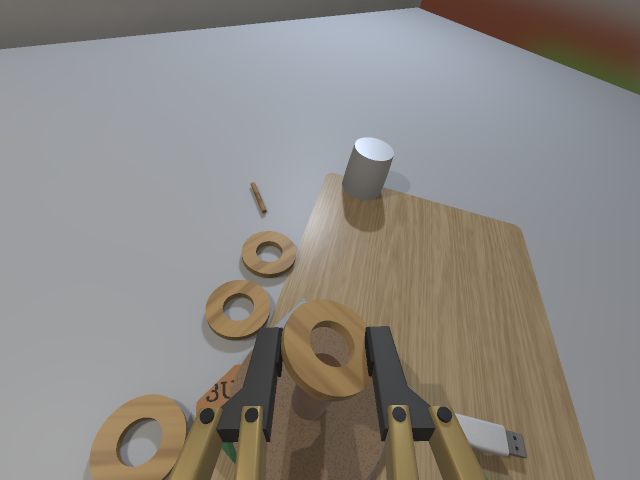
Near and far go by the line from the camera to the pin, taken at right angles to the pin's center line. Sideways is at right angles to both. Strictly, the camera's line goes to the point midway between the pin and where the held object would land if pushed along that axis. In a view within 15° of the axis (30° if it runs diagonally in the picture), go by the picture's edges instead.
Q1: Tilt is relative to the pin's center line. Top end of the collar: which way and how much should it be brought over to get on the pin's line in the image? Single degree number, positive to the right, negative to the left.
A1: -7°
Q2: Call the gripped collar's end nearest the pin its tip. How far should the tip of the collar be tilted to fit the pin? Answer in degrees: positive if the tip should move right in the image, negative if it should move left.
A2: +7°
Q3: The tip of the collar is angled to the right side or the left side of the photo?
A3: It is angled to the left side.
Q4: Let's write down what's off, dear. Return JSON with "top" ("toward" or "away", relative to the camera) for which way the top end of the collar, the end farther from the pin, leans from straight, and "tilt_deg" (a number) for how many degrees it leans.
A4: {"top": "away", "tilt_deg": 10}
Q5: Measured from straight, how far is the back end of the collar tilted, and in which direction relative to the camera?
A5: 10°, away from the camera
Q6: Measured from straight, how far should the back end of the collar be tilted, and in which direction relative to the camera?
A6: 10°, toward the camera
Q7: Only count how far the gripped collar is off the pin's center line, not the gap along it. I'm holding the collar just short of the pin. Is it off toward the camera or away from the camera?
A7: It's off away from the camera.
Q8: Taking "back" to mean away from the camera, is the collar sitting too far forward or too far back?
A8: too far back
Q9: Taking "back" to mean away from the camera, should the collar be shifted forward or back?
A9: forward
